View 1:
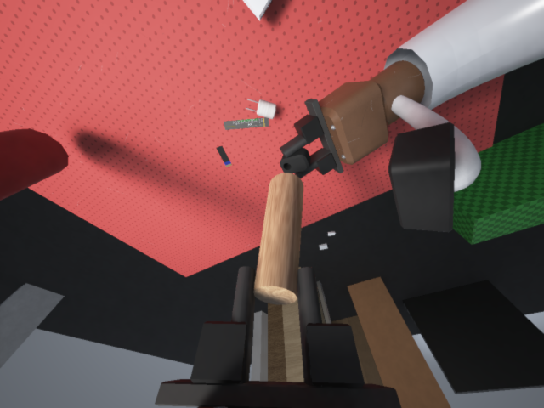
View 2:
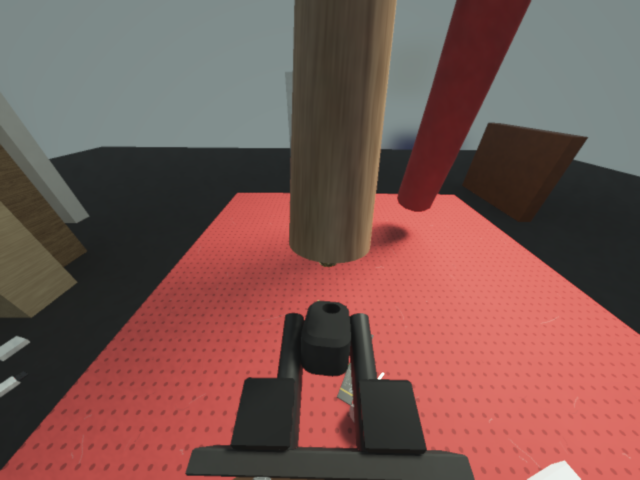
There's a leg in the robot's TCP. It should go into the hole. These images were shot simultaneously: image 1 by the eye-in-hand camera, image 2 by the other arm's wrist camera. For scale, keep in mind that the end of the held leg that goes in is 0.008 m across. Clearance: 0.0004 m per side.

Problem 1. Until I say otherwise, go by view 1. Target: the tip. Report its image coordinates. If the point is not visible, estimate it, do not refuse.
(287, 181)
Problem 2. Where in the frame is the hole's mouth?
(287, 166)
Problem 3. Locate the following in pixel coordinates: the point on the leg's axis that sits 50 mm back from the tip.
(283, 217)
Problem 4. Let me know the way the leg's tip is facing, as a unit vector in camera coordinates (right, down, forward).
[0.12, -0.65, 0.75]
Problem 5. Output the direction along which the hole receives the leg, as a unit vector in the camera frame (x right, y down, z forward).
[0.29, -0.71, 0.65]
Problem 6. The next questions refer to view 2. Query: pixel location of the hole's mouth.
(331, 308)
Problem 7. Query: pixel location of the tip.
(327, 262)
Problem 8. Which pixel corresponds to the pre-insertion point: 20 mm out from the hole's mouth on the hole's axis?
(333, 269)
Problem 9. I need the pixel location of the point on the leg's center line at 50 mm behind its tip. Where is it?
(336, 130)
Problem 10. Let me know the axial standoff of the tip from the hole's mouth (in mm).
25.4 mm
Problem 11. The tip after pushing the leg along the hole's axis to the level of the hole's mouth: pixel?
(325, 314)
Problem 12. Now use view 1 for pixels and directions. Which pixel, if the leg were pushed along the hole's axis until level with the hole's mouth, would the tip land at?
(292, 167)
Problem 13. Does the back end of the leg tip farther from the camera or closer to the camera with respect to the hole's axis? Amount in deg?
Closer, 8°
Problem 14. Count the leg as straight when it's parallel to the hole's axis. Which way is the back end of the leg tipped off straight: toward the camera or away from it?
The back end is tipped toward the camera.
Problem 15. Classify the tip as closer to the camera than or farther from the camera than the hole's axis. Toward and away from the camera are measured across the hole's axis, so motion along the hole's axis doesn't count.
Closer
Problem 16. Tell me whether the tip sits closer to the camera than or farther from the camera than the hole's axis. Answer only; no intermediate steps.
Closer
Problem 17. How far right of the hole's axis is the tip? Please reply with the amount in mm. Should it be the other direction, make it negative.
5.6
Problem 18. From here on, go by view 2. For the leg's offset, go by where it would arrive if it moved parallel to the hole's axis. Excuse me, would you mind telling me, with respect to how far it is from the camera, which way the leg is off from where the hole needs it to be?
Too near the camera
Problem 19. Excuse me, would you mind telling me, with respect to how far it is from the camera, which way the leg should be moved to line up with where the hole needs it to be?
Farther from the camera
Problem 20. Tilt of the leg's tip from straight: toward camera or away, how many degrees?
Away, 11°
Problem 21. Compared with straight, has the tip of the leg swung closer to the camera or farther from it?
farther
